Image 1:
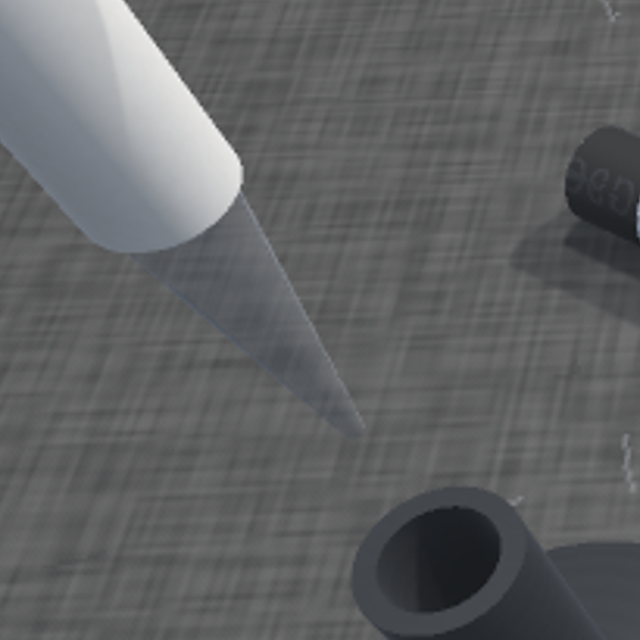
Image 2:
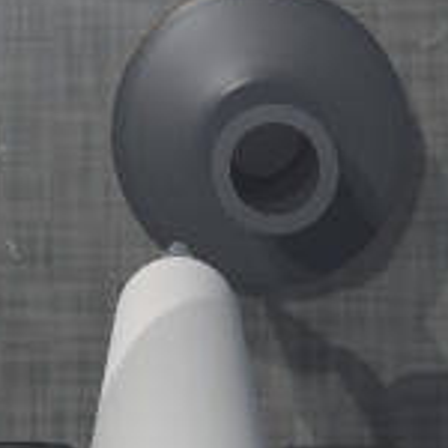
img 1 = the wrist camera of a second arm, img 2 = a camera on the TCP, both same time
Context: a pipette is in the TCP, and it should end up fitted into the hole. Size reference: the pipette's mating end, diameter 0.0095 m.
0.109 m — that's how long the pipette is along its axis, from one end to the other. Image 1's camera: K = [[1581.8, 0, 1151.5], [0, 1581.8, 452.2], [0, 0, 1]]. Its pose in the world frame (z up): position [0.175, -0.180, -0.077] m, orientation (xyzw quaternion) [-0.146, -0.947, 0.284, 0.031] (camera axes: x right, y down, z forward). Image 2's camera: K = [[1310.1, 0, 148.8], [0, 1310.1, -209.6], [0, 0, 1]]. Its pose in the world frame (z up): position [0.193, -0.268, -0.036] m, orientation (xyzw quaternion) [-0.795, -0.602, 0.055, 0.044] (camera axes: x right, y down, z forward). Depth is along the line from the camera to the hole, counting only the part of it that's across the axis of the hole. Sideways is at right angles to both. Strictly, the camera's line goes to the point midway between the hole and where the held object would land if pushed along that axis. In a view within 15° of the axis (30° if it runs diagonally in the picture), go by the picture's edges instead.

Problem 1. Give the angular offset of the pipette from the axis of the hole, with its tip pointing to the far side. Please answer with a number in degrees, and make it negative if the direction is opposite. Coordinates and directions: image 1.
+1
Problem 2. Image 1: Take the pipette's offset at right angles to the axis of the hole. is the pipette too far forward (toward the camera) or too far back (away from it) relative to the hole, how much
too far back, 14.4 mm
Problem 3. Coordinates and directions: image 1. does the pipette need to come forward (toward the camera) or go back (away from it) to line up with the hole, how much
forward, 14.4 mm
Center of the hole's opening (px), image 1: (439, 558)
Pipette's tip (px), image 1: (354, 429)
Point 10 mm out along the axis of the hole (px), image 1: (390, 499)
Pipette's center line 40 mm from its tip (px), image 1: (94, 110)
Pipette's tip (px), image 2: (177, 250)
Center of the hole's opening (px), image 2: (274, 168)
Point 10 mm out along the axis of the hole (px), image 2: (280, 182)
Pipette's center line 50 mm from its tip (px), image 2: (177, 383)
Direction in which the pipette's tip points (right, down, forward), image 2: [0.02, 0.14, 0.99]
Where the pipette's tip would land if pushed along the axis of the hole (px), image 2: (178, 243)
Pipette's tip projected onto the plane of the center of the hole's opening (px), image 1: (373, 452)
